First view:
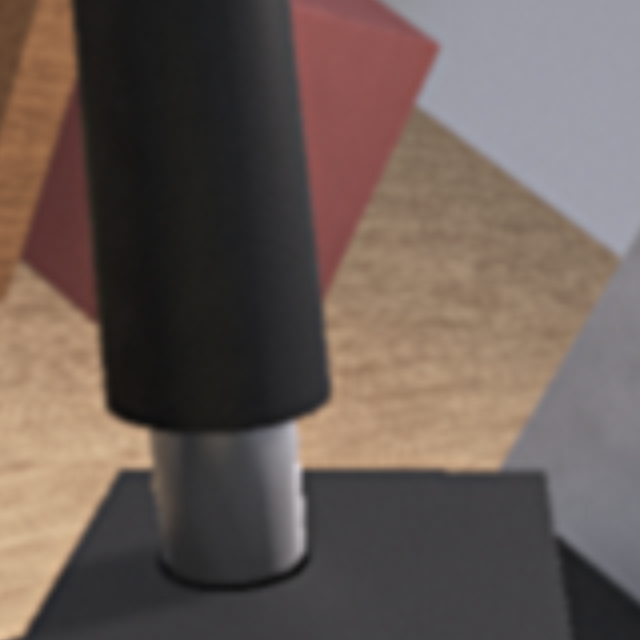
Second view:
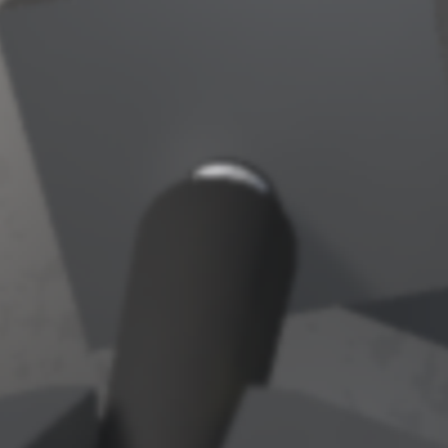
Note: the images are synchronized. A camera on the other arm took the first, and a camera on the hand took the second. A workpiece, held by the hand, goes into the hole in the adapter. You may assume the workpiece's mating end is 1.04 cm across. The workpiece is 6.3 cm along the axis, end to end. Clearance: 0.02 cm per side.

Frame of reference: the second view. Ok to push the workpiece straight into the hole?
Yes. It's lined up and straight, so slide it straight in.
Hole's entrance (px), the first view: (234, 558)
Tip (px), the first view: (234, 555)
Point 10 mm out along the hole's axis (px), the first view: (221, 427)
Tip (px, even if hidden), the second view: (225, 213)
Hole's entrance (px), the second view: (226, 212)
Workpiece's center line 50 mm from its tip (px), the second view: (177, 436)
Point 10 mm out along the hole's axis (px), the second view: (219, 246)
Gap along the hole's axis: 0.2 mm
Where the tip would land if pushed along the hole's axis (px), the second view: (225, 212)
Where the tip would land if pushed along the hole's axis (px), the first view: (234, 557)
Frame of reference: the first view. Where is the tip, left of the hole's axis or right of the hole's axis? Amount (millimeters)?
Right, 0.1 mm
